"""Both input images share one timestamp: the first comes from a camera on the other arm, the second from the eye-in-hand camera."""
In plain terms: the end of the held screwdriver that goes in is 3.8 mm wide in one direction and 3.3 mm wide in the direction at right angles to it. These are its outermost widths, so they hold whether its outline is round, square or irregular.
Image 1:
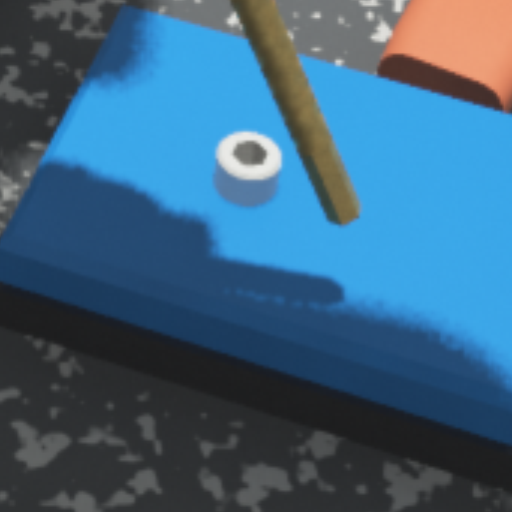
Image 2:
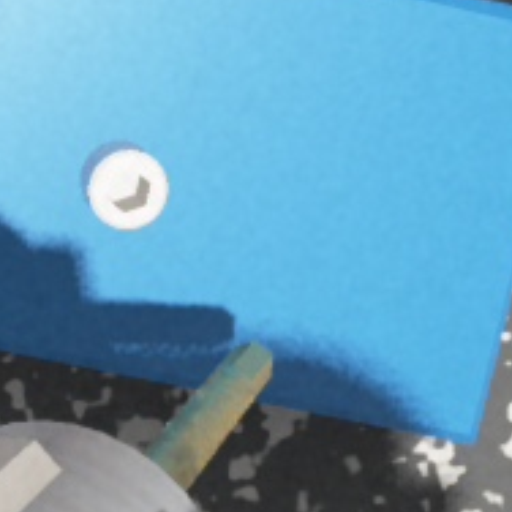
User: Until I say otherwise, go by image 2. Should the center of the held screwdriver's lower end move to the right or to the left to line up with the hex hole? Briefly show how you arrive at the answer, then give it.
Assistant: Leading end at x=253, y=360, hex hole at x=129, y=190
Gap along the axis ≈ 6.8 mm
Pushed straight in, it lands at x=232, y=335
Its miss has a component of 104.7 px to the right
Scale that way ≈ 11.01 px/mm
Offset = 104.7 / 11.01 = 9.5 mm
Answer: left

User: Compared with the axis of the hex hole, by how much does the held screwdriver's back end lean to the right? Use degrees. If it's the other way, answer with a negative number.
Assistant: -27

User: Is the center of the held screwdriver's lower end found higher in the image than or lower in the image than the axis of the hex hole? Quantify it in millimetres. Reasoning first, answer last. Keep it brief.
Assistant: Leading end at x=253, y=360, hex hole at x=129, y=190
Gap along the axis ≈ 6.8 mm
Pushed straight in, it lands at x=232, y=335
Its miss has a component of 146.9 px toward the bottom of the picture
Scale that way ≈ 10.98 px/mm
Offset = 146.9 / 10.98 = 13.4 mm
Answer: lower, 13.4 mm

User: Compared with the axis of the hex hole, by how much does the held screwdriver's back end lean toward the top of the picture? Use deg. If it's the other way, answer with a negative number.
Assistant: +5

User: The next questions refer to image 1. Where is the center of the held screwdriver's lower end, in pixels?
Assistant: x=345, y=214

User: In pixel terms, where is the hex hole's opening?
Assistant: x=250, y=153

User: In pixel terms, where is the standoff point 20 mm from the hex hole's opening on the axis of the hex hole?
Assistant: x=273, y=17

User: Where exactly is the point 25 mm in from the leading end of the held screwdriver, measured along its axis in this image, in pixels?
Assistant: x=262, y=24

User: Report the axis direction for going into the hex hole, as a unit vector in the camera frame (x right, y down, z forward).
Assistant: [-0.07, 0.75, 0.66]

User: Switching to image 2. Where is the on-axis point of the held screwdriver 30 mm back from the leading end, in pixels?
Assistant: x=171, y=461

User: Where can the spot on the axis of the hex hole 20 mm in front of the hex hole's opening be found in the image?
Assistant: x=182, y=252

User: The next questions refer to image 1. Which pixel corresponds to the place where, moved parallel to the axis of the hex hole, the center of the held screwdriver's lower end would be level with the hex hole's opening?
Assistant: x=335, y=258

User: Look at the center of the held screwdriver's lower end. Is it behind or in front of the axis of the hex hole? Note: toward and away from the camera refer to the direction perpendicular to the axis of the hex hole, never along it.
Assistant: in front

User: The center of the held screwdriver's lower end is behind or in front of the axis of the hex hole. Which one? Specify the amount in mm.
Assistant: in front, 12.2 mm

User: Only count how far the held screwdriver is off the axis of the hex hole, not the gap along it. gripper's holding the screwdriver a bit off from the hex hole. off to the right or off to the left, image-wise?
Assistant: to the right

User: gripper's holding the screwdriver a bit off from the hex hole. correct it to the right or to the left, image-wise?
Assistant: to the left
